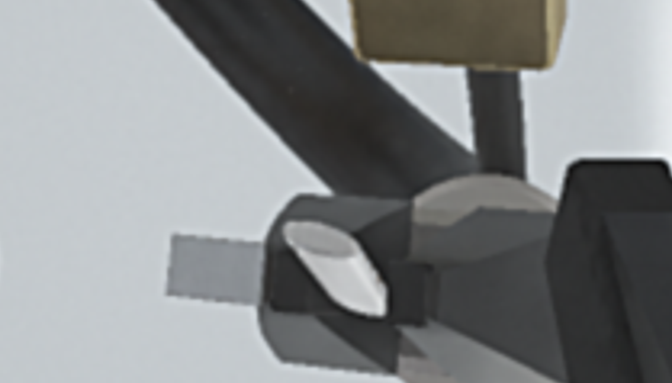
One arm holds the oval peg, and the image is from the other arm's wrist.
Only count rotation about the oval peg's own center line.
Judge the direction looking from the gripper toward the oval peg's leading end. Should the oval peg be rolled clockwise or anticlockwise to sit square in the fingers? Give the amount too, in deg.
clockwise, 13 deg
